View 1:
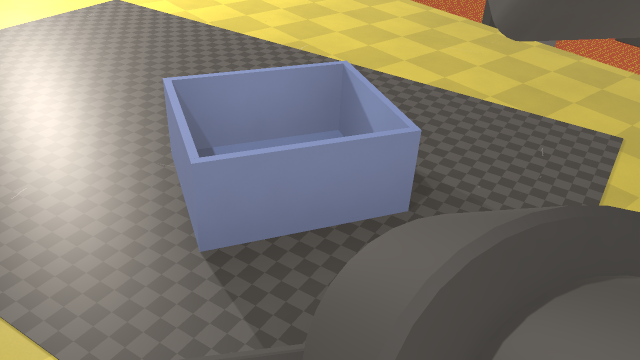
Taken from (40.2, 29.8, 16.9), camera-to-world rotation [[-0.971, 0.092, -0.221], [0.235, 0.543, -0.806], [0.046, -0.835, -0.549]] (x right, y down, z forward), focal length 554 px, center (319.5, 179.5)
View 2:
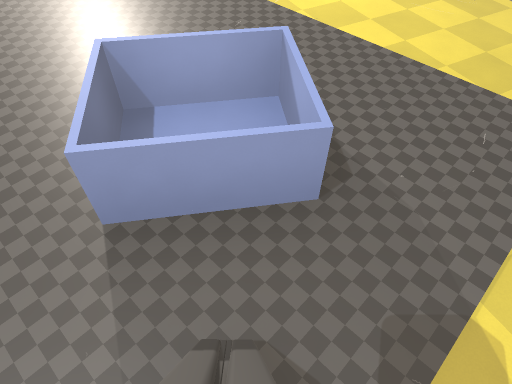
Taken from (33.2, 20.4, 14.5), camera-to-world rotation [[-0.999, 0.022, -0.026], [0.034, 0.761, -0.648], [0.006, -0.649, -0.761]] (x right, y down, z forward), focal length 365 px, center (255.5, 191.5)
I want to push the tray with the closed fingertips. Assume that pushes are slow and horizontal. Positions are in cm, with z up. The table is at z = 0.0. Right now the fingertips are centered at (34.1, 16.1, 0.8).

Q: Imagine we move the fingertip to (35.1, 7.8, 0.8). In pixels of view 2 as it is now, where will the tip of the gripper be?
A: (208, 179)

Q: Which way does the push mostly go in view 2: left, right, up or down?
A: up

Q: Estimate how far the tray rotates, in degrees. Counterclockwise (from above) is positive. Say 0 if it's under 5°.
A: 0

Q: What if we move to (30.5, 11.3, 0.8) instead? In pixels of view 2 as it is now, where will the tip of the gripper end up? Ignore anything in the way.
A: (307, 234)

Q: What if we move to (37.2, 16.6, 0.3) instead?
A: (139, 370)

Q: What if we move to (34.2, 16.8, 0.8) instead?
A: (222, 369)
